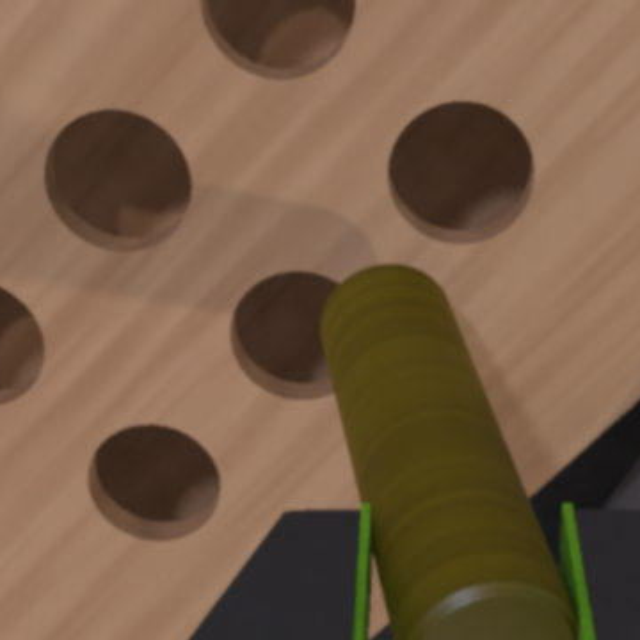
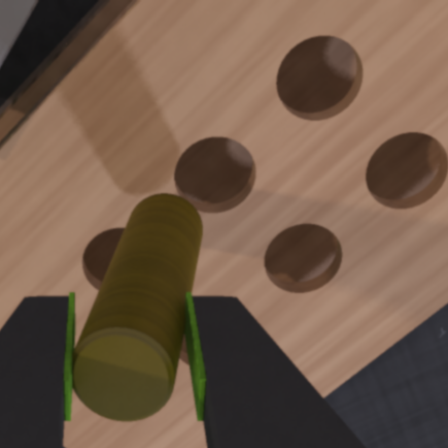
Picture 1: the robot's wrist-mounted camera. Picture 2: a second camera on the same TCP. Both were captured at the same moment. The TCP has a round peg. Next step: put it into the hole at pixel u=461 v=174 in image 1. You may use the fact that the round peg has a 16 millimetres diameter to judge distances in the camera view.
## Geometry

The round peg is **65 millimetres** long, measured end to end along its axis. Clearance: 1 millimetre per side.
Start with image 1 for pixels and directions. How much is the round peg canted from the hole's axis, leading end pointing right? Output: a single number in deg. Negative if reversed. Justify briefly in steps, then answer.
Leading end at (385,321)
50 mm back along its center line: (462,562)
If it were straight, that would be at (374,529)
The difference has a component of 88.2 px right
At about 10.75 px/mm, that's 88.2 / 10.75 = 8.2 mm
Its rear end leans asin(8.2 / 50) = 9° that way, so its leading end points left
Answer: -9
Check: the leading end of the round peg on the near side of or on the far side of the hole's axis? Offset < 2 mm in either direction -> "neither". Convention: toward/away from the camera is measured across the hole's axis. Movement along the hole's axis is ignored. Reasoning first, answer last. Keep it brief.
Image 1: leading end at (385,321), hole at (461,174)
Image 2: leading end at (165,227), hole at (120,262)
Let g be the gap along the axis, d the offset away from image 1's camera, and s the offset to the right in image 1
s ≈ -9.3 mm
In image 1 it looks 16.6 mm out along the axis: 0.3 g + 0.95 d + 0.08 s = 16.6
In image 2 it looks -7.1 mm out along the axis: 0.46 g - 0.89 d - 0.03 s = -7.1
Solving: g = 12.0 mm, d = 14.5 mm
Answer: Far side
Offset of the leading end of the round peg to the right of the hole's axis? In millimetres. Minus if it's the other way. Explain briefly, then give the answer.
Leading end at (385,321), hole at (461,174)
Gap along the axis ≈ 11.9 mm
Pushed straight in, it lands at (387,285)
Its miss has a component of 74.2 px left
Scale that way ≈ 8.01 px/mm
Offset = 74.2 / 8.01 = 9.3 mm
Answer: -9.3
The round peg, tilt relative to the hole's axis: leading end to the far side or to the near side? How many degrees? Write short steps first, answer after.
Leading end at (385,321)
50 mm back along its center line: (462,562)
If it were straight, that would be at (374,529)
The difference has a component of 37.6 px to the far side
At about 9.25 px/mm, that's 37.6 / 9.25 = 4.1 mm
Its rear end leans asin(4.1 / 50) = 5° that way, so its leading end points to the near side
Answer: 5° to the near side
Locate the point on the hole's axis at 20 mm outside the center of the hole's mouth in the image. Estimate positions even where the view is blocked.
(465,228)
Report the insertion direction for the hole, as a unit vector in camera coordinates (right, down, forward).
[0.00, -0.48, 0.88]
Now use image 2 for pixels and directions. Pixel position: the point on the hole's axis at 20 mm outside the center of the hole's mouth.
(122,306)
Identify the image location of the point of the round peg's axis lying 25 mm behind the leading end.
(152,273)
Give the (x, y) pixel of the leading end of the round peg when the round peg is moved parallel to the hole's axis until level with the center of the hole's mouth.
(162,205)
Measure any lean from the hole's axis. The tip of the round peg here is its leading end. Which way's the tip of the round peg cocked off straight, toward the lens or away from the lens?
Away
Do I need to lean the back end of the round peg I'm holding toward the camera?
No.
